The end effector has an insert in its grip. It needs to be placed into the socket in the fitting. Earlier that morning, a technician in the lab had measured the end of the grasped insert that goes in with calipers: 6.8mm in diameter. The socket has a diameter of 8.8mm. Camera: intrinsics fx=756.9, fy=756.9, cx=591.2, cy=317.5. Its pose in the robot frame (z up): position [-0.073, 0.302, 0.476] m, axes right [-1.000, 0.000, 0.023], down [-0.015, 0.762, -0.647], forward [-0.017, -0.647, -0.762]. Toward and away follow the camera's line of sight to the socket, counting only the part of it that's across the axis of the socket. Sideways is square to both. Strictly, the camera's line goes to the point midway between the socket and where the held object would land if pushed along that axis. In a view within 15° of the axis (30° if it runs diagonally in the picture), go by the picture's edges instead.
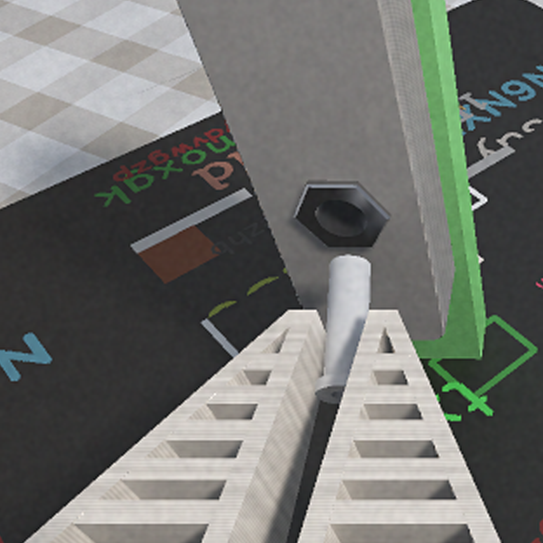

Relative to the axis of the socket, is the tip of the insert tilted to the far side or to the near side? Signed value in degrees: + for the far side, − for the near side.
-12
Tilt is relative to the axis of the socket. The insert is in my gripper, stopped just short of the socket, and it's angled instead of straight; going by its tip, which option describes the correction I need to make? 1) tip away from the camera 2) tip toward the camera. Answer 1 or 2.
1
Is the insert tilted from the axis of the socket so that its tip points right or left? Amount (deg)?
Left, 11°
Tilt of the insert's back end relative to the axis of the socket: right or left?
Right
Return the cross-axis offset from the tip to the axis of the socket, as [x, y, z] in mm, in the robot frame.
[1.8, 0.0, 5.1]
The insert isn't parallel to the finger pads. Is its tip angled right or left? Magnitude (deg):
Left, 5°
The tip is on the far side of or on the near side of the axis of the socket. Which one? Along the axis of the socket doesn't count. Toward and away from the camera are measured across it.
Far side
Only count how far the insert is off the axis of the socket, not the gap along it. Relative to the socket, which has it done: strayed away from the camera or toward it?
away
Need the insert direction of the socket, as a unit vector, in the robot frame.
[0.00, -1.00, 0.00]
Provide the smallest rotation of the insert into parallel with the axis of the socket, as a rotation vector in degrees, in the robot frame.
[15, 0, -6]
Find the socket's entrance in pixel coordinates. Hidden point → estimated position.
x=341, y=218
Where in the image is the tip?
x=350, y=265
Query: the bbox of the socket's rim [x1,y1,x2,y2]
[316, 199, 366, 236]
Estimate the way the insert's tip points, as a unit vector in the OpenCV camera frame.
[-0.09, -0.90, 0.42]
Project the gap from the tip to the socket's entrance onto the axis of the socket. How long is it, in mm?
6.5 mm
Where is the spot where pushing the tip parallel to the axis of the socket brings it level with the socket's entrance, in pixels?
x=357, y=239
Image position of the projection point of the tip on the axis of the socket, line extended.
x=333, y=244
